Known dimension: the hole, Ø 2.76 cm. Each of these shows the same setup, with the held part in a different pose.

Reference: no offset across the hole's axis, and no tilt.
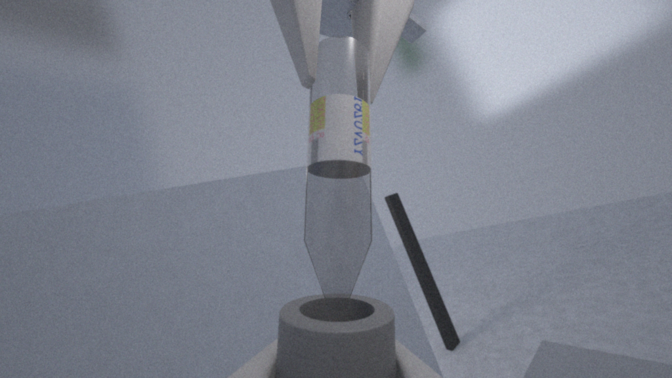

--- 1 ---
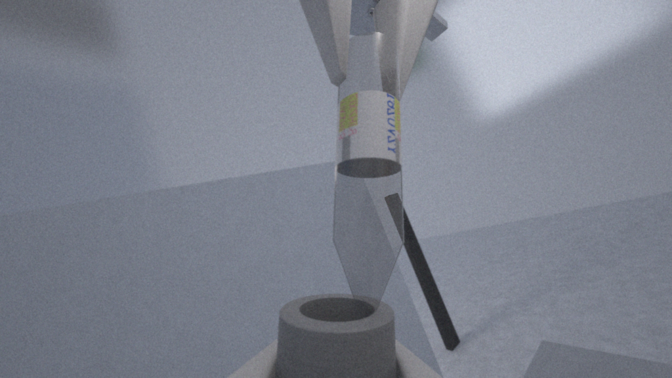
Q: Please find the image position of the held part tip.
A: (367, 309)
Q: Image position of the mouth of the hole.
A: (337, 307)
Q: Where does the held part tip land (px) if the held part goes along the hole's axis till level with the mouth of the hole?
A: (367, 310)

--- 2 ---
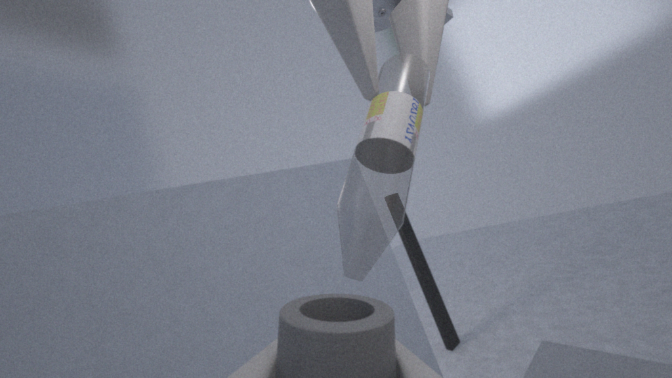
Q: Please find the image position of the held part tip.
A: (353, 278)
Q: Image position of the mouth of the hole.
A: (337, 307)
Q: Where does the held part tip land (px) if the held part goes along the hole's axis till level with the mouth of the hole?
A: (353, 313)

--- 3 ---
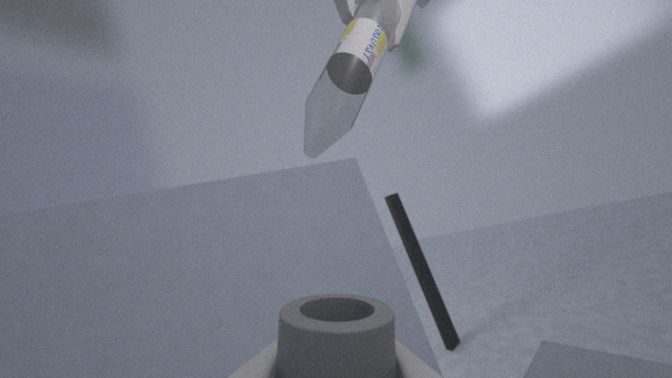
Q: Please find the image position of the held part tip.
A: (309, 154)
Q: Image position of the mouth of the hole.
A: (337, 307)
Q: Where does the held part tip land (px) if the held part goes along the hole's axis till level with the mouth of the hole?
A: (304, 297)

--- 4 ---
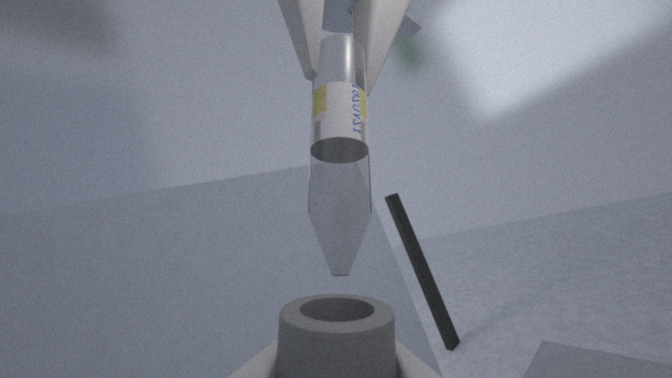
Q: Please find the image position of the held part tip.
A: (340, 275)
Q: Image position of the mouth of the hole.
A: (337, 307)
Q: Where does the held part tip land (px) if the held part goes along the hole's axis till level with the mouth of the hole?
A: (340, 305)

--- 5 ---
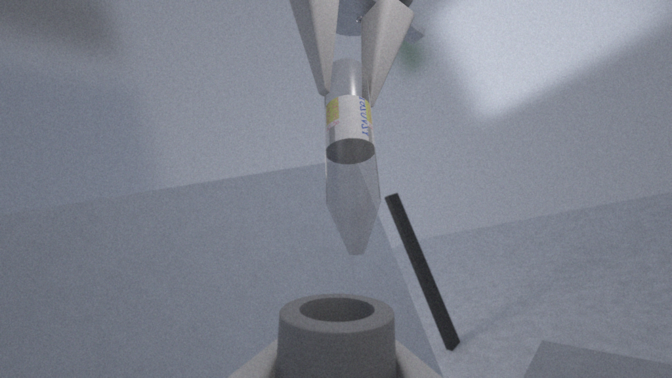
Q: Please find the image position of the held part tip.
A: (356, 254)
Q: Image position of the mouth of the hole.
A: (337, 307)
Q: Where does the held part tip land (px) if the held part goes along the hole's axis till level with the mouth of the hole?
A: (356, 297)

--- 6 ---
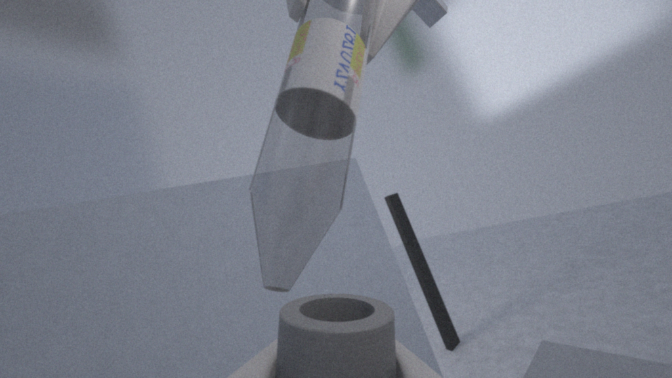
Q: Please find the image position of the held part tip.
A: (276, 289)
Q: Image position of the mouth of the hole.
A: (337, 307)
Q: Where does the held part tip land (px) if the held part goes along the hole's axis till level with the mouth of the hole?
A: (273, 341)

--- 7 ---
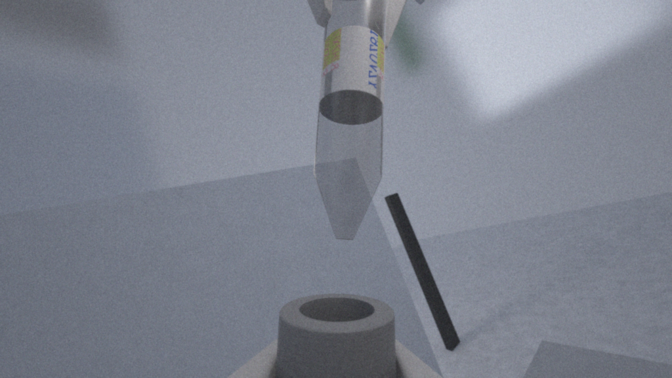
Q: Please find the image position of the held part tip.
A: (344, 239)
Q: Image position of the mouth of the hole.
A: (337, 307)
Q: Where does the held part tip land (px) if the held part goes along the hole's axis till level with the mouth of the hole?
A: (343, 311)
